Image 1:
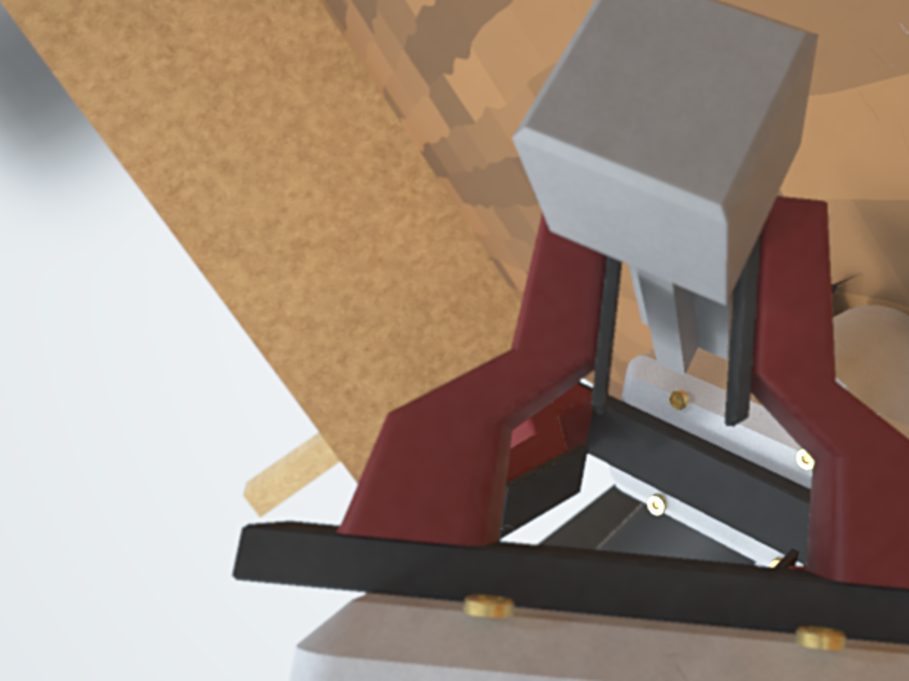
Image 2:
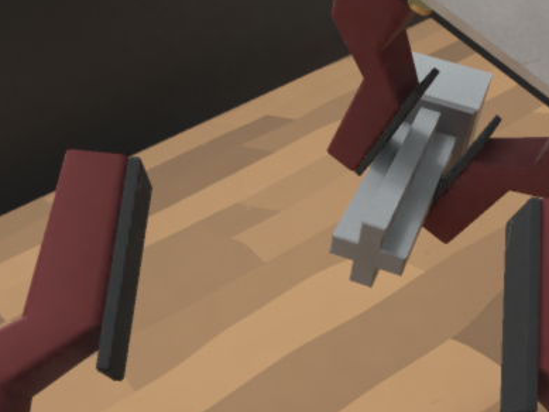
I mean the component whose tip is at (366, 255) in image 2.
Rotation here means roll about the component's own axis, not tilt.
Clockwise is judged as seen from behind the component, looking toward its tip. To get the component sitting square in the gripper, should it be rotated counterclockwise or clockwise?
Counterclockwise
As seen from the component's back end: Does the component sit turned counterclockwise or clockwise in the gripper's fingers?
Clockwise
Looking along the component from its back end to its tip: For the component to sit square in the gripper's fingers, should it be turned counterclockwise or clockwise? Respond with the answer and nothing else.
Counterclockwise
